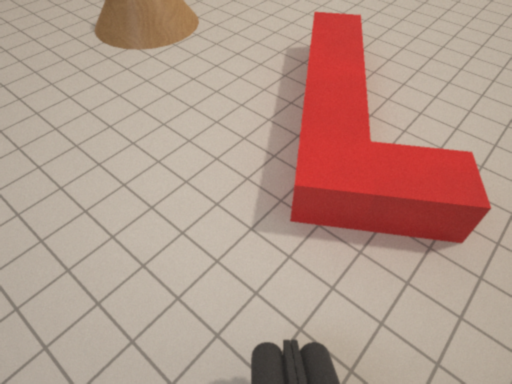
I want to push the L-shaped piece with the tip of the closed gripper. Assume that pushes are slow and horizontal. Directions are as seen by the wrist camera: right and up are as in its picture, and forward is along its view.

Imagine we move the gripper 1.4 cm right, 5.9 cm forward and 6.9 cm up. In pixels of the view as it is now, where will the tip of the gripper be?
(308, 151)

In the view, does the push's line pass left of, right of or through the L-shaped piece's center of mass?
Left of it

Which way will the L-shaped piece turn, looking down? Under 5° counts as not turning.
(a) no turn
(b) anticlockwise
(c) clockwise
c
